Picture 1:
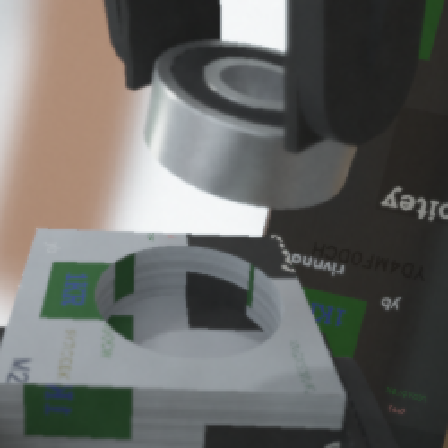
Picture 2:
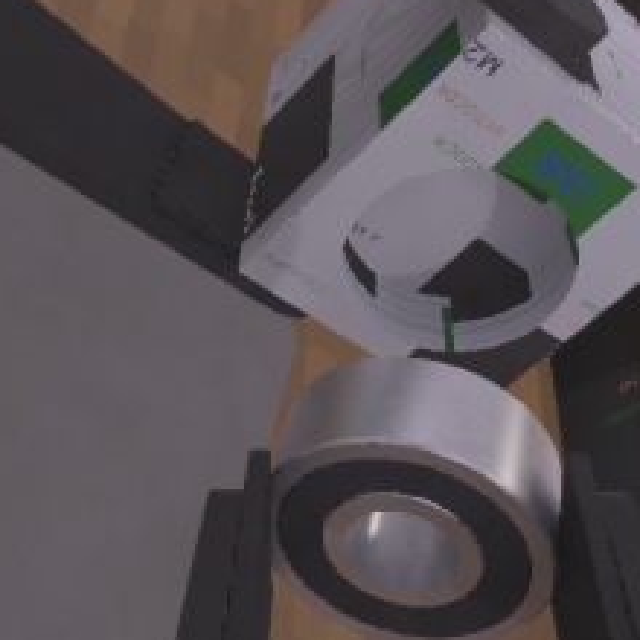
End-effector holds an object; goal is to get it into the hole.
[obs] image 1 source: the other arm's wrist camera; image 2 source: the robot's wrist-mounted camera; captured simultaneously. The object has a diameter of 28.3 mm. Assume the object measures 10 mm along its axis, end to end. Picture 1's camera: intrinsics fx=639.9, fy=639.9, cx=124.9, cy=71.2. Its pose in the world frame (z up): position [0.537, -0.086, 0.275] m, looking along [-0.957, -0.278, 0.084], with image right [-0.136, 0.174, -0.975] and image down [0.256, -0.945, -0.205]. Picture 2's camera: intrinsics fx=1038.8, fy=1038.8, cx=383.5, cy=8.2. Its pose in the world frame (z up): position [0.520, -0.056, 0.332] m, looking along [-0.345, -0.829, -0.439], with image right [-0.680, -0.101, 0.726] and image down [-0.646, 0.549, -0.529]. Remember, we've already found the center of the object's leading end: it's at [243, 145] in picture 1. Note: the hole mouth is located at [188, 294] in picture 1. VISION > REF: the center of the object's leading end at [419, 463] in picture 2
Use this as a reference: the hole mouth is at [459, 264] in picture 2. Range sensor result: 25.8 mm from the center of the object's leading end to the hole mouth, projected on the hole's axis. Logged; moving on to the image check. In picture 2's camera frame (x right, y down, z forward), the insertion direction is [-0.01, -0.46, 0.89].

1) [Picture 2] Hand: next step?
Tilt the object's rear end 12° right and 2° to the far side, pivoting on its leading end. Move the object 6.2 mm right and 2.8 mm to the near side. Then guide it straight in.
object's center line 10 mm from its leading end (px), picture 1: [259, 82]
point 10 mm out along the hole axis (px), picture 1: [191, 236]
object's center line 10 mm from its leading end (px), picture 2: [401, 552]
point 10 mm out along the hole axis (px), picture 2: [466, 324]
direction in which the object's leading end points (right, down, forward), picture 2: [0.20, -0.43, 0.88]
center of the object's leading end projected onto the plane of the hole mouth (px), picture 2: [410, 285]
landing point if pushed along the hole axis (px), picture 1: [231, 305]
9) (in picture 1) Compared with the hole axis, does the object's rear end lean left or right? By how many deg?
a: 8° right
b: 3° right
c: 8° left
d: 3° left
a
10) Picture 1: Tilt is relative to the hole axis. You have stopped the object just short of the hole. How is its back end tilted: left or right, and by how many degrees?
Right, 8°
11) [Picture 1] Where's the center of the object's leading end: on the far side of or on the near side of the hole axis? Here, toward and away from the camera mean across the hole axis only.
near side
